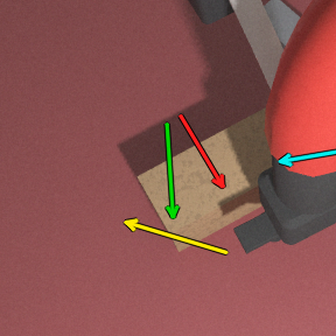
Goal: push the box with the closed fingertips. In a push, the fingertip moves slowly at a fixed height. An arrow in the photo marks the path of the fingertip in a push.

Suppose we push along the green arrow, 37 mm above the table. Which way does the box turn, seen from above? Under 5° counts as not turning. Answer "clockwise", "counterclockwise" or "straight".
counterclockwise
